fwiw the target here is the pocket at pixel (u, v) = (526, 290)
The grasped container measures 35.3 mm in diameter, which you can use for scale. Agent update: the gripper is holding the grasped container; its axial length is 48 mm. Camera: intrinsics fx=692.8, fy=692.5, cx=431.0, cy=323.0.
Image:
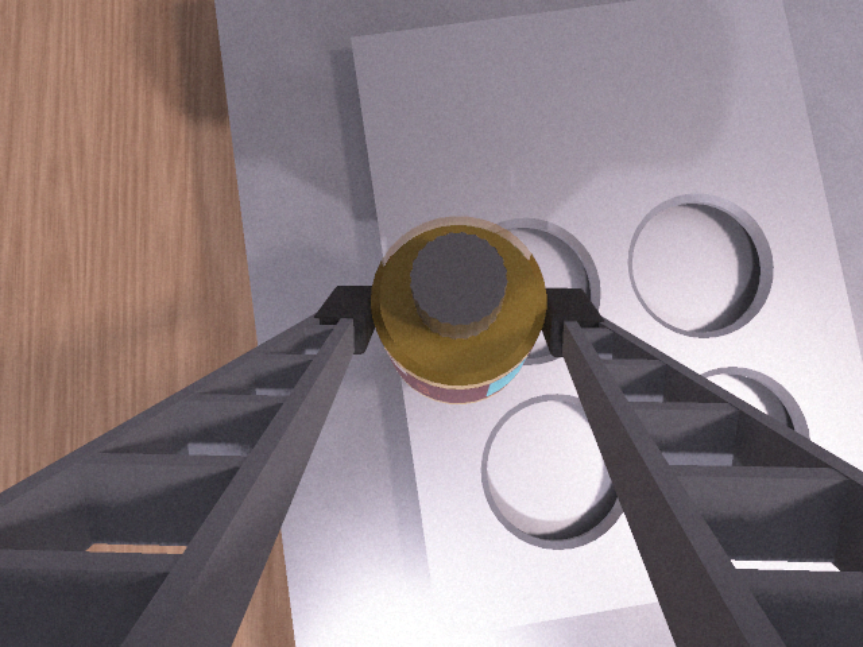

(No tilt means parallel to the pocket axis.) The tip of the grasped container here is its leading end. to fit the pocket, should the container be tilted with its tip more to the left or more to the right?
left
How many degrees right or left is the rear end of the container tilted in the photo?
4° left.
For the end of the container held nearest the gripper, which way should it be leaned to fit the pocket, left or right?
right
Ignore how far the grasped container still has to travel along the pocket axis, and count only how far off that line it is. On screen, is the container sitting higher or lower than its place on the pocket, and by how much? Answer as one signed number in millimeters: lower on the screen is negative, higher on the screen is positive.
-16.2 mm
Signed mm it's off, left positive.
22.6 mm
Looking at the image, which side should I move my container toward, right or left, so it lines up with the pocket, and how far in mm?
Right, 22.6 mm
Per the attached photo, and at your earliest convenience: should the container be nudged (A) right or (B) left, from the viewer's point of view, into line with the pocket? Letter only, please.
A
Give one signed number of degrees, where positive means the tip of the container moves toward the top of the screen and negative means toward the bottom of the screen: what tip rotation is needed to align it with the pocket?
7
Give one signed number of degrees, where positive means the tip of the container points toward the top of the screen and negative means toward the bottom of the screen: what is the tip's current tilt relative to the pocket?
-7
